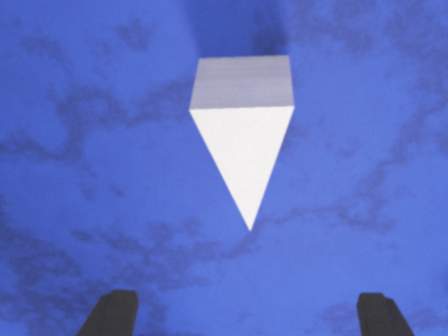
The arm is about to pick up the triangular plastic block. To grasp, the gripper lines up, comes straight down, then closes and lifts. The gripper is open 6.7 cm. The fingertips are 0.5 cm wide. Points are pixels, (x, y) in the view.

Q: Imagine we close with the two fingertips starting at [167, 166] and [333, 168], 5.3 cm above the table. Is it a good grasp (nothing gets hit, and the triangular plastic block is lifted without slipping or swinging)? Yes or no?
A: No
